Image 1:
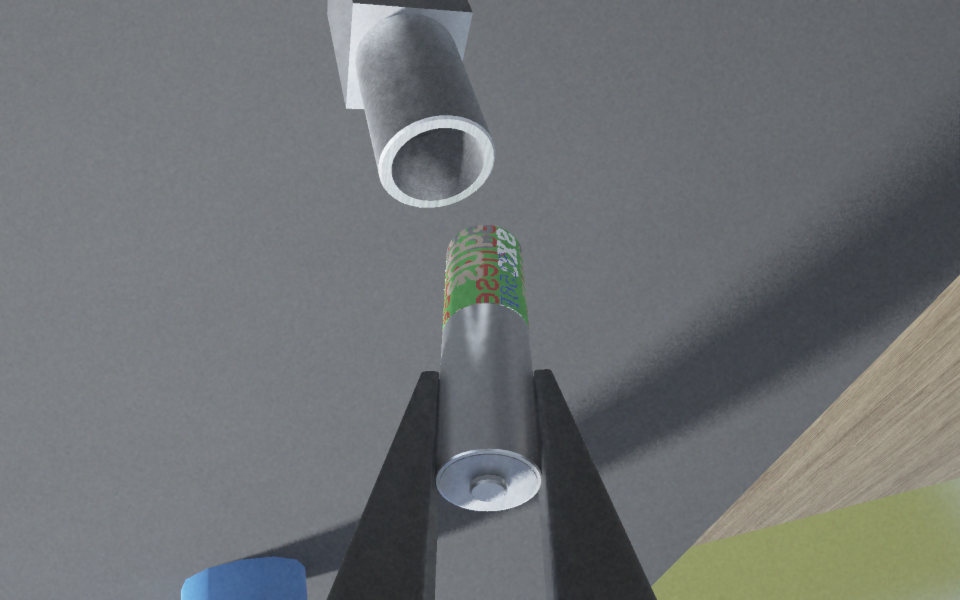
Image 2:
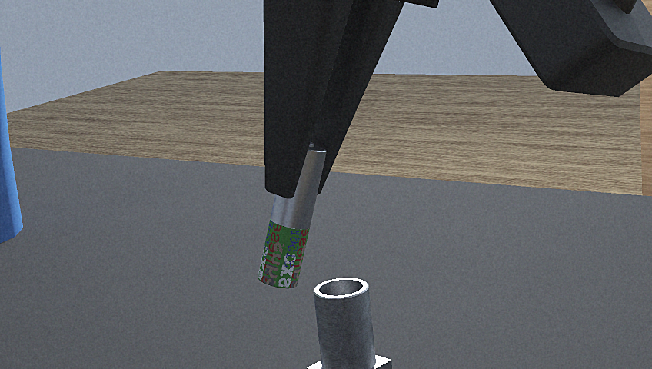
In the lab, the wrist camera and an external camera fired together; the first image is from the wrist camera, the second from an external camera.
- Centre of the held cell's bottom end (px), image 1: (484, 254)
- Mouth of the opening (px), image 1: (438, 166)
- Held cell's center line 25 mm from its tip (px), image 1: (486, 349)
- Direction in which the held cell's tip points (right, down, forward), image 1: [-0.01, -0.66, 0.75]
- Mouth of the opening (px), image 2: (340, 287)
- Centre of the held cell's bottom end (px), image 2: (277, 282)
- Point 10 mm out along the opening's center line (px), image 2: (338, 260)
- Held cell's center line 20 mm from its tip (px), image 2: (288, 228)
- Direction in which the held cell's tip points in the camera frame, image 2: [-0.21, 0.96, 0.19]
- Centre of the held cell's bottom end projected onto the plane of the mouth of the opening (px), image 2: (277, 287)
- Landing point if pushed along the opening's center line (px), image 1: (481, 246)

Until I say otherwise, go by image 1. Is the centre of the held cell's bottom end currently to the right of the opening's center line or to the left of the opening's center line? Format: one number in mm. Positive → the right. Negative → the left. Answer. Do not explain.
3

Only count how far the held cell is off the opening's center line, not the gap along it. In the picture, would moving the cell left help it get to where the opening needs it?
Yes

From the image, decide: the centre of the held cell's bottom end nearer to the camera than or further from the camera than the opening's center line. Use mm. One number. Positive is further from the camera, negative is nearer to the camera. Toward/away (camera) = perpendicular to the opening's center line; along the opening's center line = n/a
23

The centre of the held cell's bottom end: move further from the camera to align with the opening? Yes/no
No

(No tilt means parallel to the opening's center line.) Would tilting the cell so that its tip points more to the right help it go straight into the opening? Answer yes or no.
no

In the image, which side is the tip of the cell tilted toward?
Right

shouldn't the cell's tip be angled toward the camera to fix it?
yes

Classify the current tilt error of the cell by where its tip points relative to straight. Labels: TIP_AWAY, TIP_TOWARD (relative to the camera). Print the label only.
TIP_AWAY

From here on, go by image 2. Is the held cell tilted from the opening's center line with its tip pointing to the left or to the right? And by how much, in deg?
18 deg left

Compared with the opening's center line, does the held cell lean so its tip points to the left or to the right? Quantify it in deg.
18 deg left
